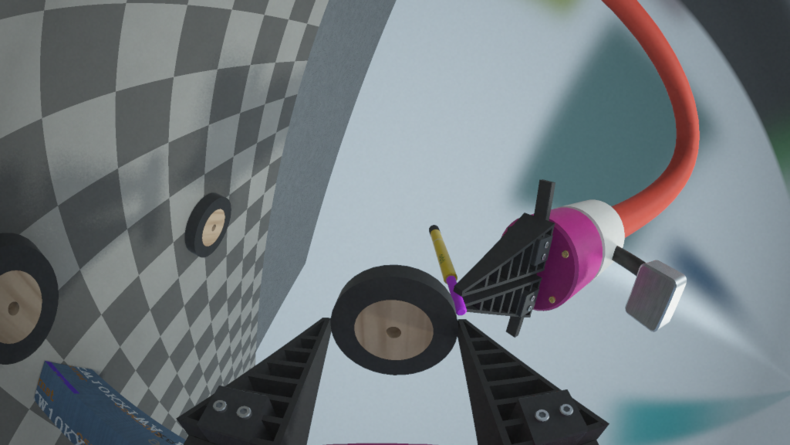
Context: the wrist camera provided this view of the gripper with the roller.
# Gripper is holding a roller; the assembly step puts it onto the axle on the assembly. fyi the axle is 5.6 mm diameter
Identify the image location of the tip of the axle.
[461, 312]

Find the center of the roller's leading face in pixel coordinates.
[395, 317]

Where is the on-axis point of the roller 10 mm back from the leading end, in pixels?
[393, 330]

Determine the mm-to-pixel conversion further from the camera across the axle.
1.6

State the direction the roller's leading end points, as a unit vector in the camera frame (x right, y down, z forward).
[0.08, -0.30, 0.95]

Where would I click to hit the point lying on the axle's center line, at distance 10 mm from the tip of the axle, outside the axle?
[465, 324]

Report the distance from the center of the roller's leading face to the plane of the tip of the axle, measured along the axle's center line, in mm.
7

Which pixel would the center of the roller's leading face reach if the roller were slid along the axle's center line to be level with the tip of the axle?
[395, 308]

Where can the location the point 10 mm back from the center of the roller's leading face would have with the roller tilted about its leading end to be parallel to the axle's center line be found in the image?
[395, 330]

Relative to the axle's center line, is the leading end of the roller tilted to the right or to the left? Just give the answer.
right

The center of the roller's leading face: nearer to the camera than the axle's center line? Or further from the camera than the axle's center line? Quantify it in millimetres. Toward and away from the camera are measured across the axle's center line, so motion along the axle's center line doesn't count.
9 mm nearer

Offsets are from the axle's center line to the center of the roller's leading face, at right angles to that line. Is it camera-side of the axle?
Yes.
